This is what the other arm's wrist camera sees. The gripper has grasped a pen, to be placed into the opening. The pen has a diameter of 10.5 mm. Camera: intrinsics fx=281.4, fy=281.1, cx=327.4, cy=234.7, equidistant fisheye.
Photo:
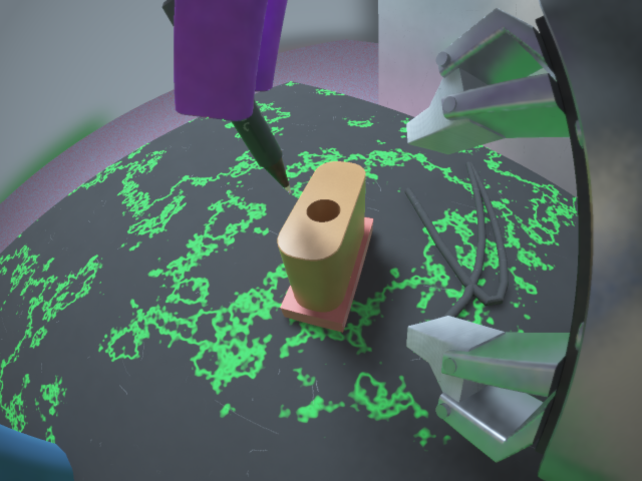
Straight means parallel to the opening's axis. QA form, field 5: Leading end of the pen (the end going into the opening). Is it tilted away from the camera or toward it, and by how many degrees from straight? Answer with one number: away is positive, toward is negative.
9°
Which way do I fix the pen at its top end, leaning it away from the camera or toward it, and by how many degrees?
Away from the camera, 9°
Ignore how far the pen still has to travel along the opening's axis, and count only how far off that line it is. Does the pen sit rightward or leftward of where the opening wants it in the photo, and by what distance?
Leftward, 13 mm
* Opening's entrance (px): (323, 210)
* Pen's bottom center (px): (290, 192)
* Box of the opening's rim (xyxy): [306, 199, 340, 222]
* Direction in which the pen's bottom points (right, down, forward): [0.26, 0.50, 0.83]
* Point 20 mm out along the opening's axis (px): (319, 175)
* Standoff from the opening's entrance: 11 mm
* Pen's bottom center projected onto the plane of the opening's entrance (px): (294, 211)
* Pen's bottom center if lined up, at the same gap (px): (321, 191)
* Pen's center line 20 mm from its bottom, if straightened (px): (282, 154)
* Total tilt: 16°
